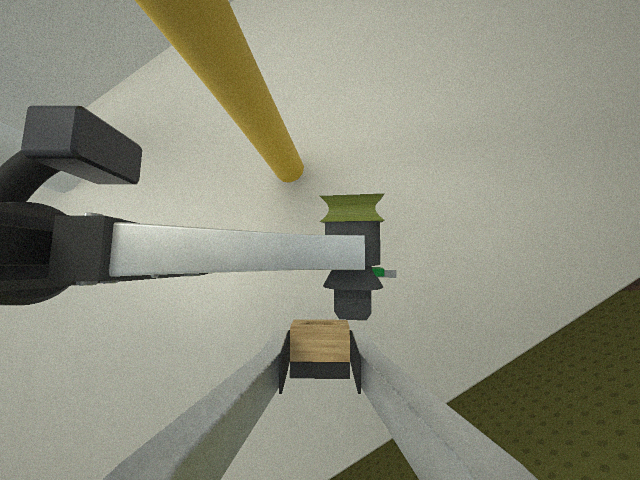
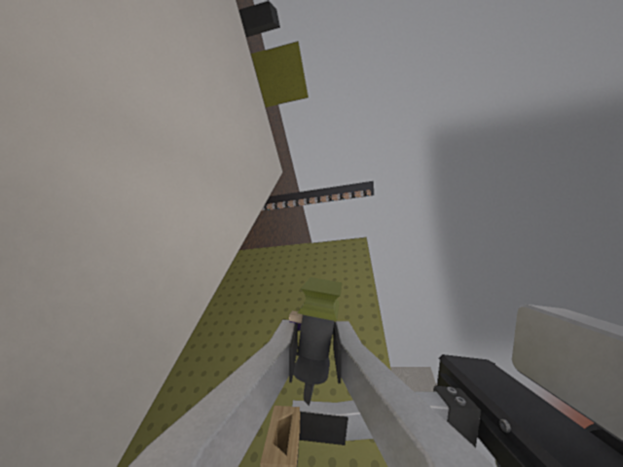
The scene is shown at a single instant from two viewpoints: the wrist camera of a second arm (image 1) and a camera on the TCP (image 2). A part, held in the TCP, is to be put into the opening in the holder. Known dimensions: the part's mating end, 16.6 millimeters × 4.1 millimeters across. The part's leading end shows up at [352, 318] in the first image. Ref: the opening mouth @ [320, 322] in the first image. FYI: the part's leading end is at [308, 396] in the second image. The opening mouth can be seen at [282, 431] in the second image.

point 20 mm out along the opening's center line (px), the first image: [320, 282]
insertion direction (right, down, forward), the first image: [0.00, 1.00, -0.08]
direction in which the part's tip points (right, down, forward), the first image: [0.01, 1.00, 0.02]
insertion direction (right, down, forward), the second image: [-0.04, 1.00, 0.00]
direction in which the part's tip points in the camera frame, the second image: [-0.14, 0.99, 0.02]
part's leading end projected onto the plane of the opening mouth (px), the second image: [307, 405]
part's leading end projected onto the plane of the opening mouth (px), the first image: [352, 328]

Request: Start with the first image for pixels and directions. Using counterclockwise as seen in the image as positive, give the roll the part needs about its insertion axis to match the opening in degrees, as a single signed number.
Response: 8

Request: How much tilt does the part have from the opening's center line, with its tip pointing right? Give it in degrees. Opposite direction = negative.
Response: 0

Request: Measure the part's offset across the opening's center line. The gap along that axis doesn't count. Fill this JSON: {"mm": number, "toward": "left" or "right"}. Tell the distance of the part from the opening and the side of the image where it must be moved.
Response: {"mm": 15.5, "toward": "left"}

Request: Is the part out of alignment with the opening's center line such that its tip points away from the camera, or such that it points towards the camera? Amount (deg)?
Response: 6° away

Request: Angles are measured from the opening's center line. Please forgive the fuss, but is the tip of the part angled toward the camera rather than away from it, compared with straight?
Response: No

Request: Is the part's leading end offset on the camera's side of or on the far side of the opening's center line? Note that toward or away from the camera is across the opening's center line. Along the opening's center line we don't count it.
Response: camera's side
